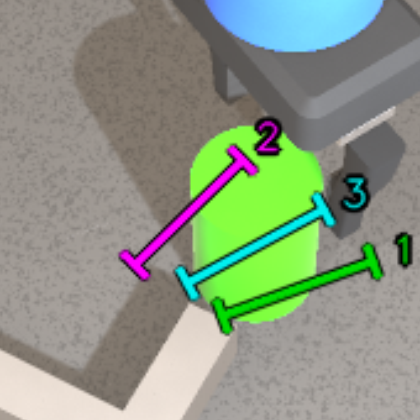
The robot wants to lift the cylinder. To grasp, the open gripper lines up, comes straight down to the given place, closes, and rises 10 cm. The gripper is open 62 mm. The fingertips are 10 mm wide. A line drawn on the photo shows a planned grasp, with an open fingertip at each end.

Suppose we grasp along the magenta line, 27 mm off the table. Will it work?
No.
